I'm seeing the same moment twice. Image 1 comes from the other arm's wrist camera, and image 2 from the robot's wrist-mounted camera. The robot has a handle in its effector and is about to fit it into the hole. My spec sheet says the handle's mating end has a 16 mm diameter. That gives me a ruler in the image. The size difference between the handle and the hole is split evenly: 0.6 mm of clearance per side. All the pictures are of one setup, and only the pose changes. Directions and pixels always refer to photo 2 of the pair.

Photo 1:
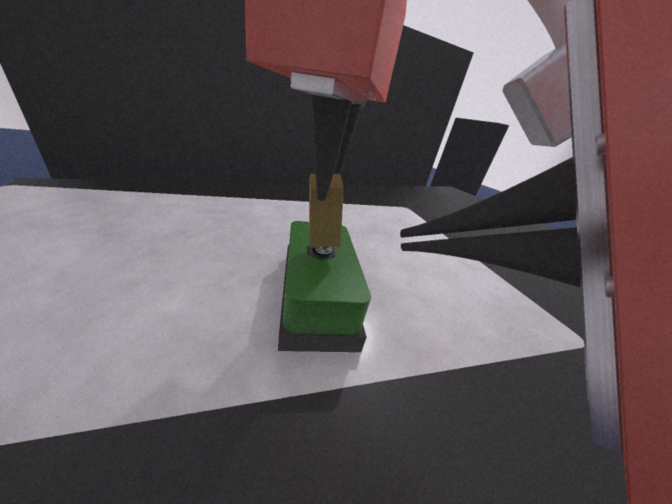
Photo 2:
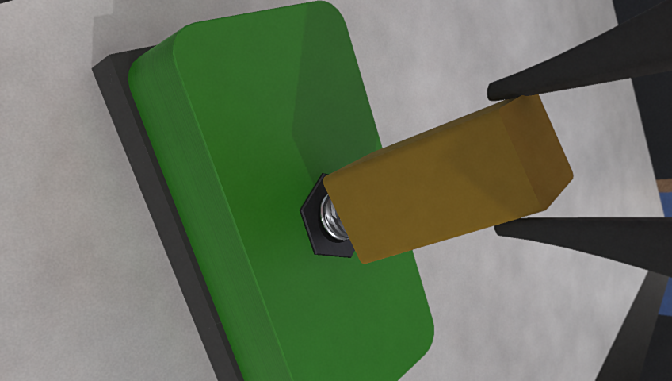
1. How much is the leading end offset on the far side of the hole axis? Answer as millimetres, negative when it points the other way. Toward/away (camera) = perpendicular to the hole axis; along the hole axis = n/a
-3
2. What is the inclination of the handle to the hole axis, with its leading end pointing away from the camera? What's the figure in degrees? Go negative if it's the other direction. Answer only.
-2
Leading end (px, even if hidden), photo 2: [337, 216]
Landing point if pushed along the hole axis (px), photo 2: [332, 216]

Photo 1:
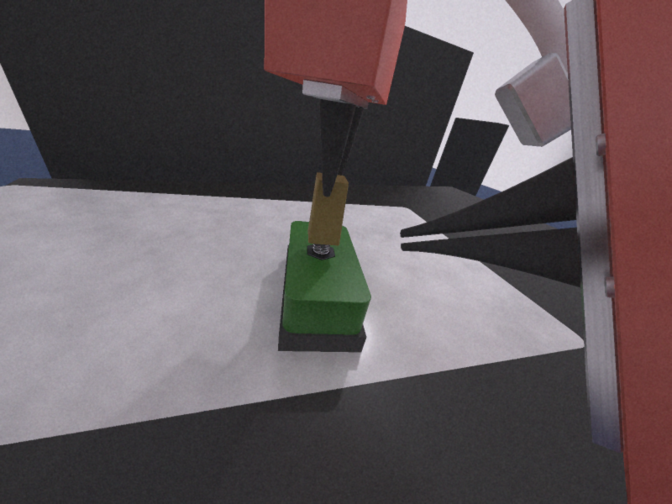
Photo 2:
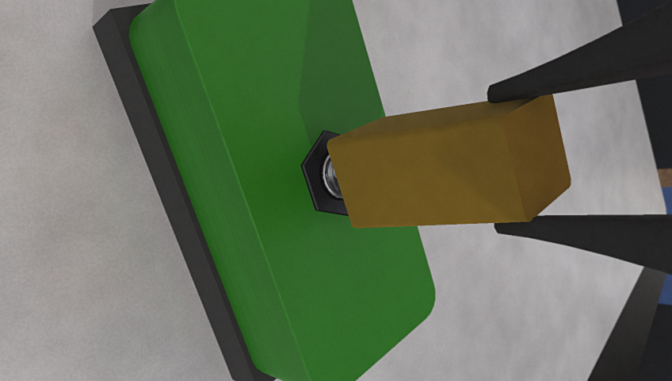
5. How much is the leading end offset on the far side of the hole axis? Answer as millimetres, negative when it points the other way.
0
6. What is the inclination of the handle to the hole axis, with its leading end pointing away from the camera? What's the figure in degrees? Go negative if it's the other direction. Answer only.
0
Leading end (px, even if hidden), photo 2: [339, 173]
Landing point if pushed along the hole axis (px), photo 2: [339, 173]
